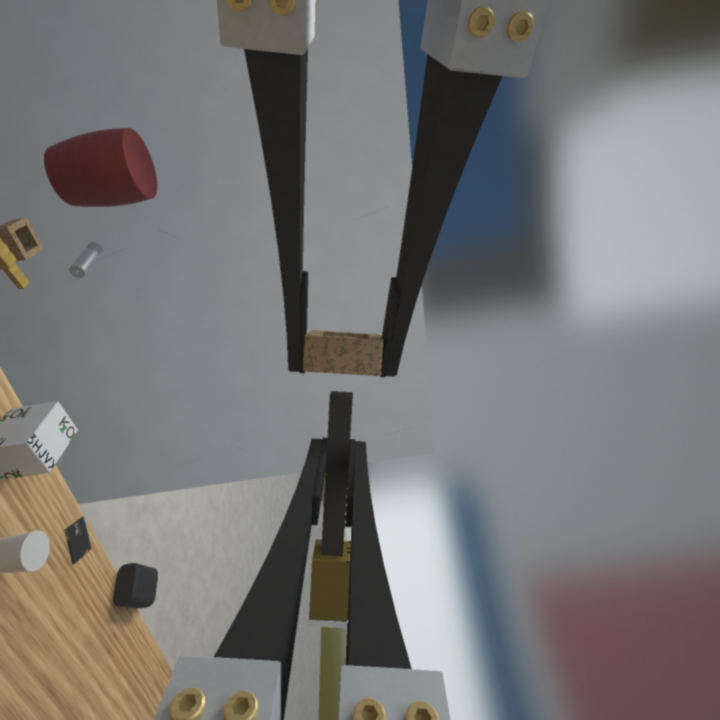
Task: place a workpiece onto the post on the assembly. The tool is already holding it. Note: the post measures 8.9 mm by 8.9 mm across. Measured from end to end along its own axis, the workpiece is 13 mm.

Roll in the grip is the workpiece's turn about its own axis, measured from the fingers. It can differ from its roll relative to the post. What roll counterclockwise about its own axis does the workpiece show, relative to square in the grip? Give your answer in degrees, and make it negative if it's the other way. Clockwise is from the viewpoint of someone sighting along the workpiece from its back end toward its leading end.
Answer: -4
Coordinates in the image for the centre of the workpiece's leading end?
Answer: [343, 367]
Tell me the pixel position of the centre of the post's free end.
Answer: [341, 393]
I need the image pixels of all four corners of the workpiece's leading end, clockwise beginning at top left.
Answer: [310, 360], [377, 364], [380, 376], [302, 371]
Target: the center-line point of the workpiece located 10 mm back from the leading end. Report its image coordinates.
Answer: [344, 342]
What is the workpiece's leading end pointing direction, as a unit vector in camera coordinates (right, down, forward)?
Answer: [-0.06, 0.99, 0.13]
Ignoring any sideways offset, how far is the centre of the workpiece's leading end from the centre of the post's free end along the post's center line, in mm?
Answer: 10.8 mm
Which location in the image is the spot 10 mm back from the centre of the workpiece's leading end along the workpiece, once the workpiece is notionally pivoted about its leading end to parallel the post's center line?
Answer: [344, 342]
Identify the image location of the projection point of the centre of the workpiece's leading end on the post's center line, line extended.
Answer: [343, 366]
